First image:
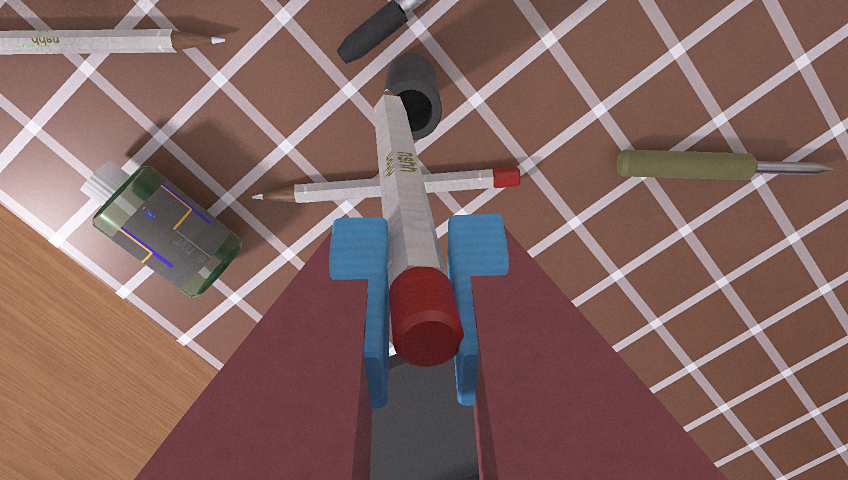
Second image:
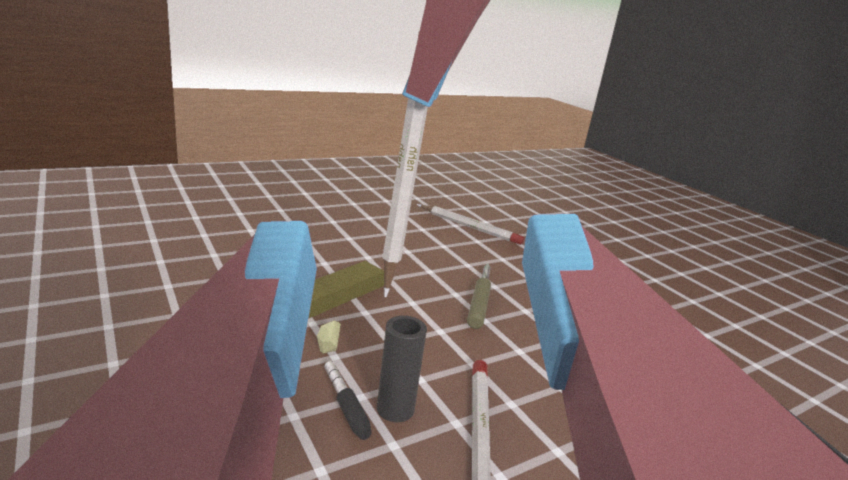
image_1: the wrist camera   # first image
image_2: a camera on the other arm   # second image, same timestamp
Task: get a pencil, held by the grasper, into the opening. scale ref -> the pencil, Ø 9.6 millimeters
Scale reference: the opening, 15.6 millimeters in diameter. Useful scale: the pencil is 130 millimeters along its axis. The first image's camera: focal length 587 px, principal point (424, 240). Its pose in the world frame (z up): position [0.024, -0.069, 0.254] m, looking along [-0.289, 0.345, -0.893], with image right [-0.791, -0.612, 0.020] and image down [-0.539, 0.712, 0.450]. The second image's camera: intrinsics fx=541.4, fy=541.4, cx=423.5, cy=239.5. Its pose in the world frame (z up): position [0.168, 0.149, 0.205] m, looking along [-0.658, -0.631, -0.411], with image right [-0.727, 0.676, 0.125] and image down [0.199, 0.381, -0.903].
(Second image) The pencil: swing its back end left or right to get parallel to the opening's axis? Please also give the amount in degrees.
3° left
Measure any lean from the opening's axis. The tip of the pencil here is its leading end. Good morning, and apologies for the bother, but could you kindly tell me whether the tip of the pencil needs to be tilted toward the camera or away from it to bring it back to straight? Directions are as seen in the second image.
Away
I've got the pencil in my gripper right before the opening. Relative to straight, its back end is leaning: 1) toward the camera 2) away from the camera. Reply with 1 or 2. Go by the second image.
2
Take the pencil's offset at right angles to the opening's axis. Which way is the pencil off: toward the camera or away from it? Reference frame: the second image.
Toward the camera, 6 mm.
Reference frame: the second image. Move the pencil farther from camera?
Yes
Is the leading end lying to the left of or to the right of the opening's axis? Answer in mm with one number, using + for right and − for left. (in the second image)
-13
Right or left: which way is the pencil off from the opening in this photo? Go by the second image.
It's off to the left.
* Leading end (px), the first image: (386, 90)
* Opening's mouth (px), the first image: (411, 111)
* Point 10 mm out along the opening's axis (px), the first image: (411, 118)
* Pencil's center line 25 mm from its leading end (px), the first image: (390, 112)
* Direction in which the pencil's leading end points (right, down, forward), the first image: [-0.10, -0.48, 0.87]
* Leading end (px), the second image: (385, 296)
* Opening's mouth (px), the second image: (406, 326)
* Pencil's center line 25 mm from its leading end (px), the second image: (392, 252)
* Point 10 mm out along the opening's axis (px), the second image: (408, 310)
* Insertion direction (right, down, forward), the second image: [-0.13, 0.90, 0.41]
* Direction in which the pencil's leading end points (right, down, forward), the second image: [-0.17, 0.92, 0.34]
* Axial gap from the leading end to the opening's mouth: 20 mm
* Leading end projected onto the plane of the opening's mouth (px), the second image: (381, 329)
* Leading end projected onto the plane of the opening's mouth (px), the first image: (388, 77)
